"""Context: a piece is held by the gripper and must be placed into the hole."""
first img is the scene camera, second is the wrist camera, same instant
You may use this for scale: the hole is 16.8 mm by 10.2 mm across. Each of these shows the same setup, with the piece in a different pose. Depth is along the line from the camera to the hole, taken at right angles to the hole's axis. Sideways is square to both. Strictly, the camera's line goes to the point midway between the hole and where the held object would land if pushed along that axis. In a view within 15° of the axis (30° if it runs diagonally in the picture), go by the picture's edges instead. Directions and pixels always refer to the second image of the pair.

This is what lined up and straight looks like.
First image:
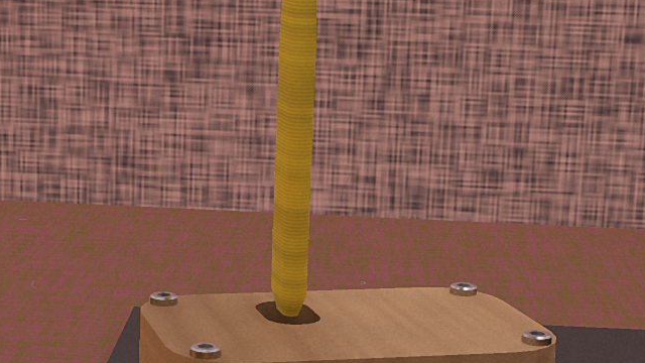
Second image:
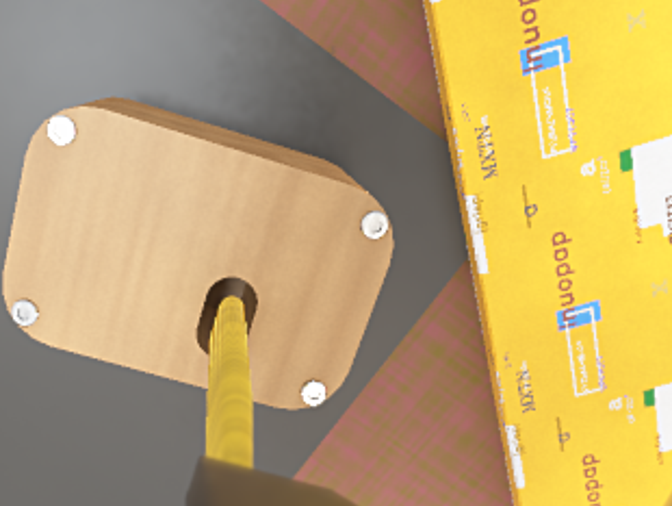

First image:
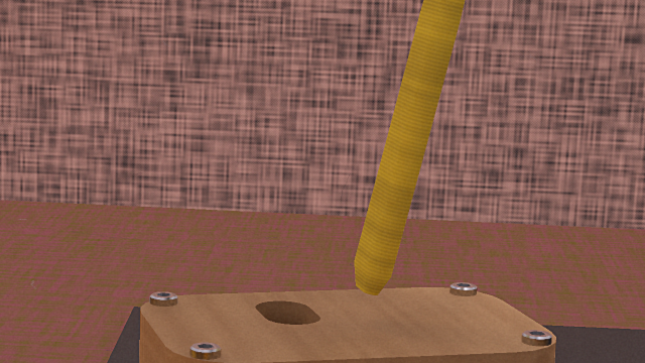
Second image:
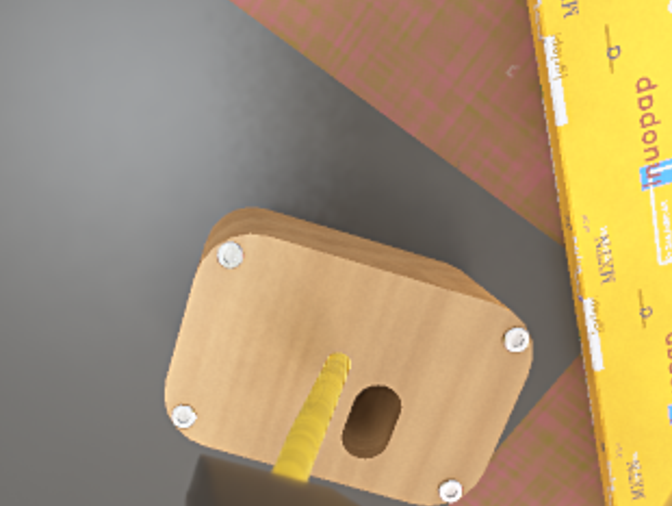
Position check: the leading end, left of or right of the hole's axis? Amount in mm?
3.8 mm left
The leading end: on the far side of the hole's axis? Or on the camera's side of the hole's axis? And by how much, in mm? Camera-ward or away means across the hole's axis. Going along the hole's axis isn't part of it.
14.6 mm to the camera's side
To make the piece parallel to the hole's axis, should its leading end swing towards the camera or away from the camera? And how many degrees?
8° towards
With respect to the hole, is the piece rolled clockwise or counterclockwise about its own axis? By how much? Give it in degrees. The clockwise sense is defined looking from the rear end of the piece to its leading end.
0°
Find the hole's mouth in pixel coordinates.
(371, 422)

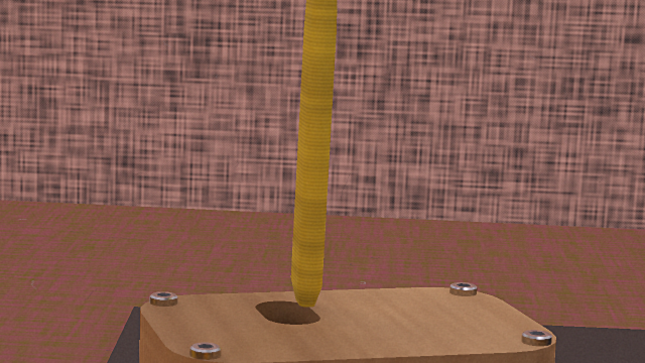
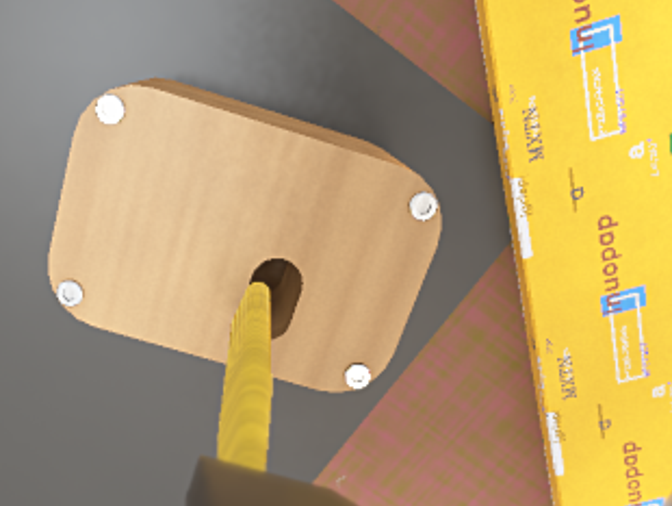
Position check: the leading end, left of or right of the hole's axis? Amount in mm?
4.0 mm left
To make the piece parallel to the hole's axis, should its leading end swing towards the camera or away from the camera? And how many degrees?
1° away
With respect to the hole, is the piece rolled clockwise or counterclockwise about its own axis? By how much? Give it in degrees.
7° clockwise
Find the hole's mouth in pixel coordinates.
(271, 300)

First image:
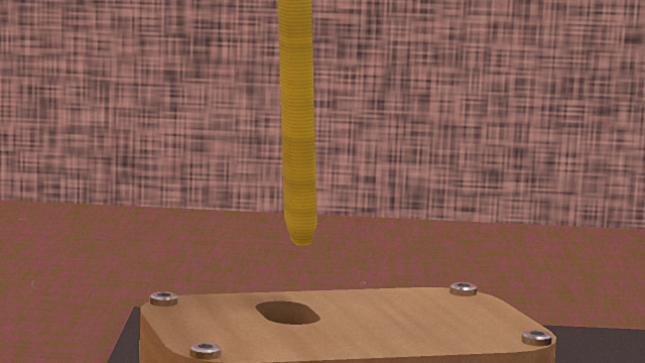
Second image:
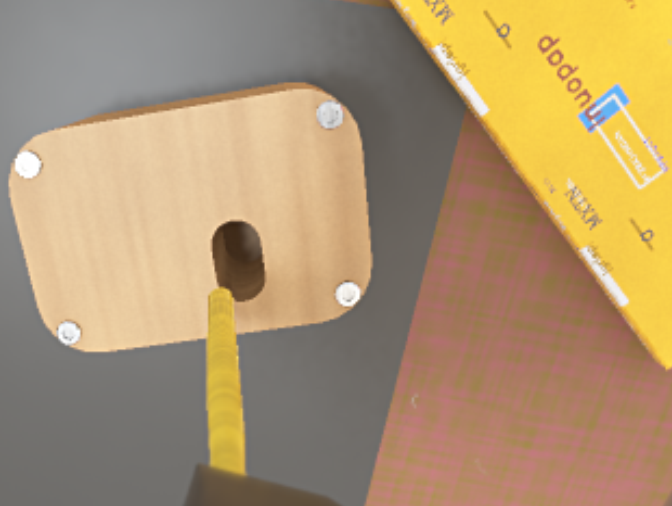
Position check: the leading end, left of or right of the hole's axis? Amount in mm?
2.8 mm left
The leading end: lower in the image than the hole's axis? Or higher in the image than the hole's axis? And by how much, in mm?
6.8 mm lower
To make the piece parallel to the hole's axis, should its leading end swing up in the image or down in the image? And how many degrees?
0°
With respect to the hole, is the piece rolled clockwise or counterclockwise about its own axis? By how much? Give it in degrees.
4° clockwise
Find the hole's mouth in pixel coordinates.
(238, 261)
